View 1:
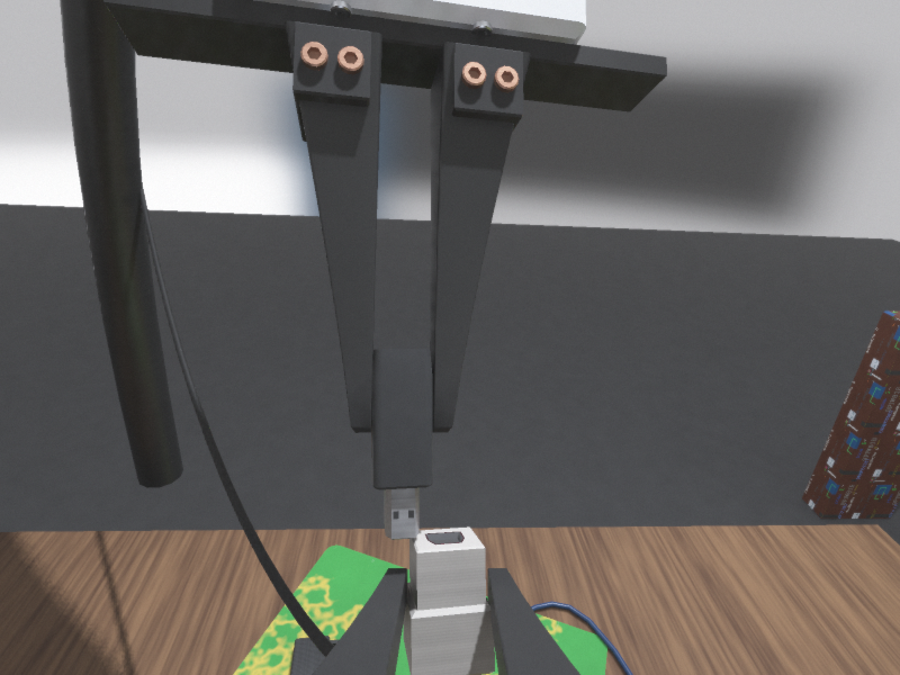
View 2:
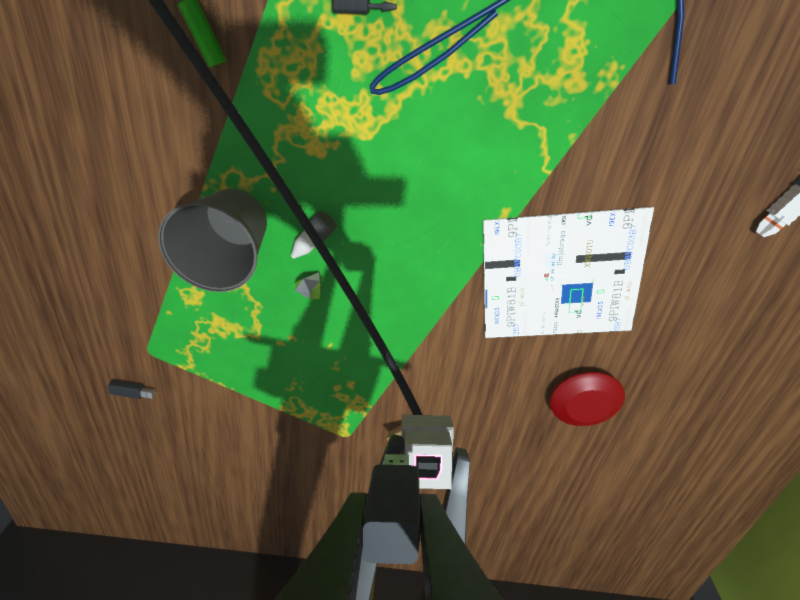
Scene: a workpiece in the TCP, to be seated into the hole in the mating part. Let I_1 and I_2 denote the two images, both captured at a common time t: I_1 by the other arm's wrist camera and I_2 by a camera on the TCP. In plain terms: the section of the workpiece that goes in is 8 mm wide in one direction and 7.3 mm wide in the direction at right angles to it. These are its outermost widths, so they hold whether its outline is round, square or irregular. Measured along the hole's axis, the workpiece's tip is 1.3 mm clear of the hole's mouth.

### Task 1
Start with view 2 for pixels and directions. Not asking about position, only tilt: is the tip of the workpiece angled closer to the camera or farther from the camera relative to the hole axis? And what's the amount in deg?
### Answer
0°
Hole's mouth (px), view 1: [445, 538]
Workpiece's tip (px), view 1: [402, 534]
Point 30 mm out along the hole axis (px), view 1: [444, 413]
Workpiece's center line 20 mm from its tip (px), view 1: [401, 450]
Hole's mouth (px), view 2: [428, 467]
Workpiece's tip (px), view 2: [396, 464]
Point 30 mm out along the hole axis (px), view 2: [431, 513]
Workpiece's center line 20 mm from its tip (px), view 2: [394, 493]
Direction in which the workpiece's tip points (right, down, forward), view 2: [0.03, -0.07, 1.00]
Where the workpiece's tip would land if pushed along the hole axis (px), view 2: [397, 463]
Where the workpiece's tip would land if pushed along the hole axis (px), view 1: [402, 539]
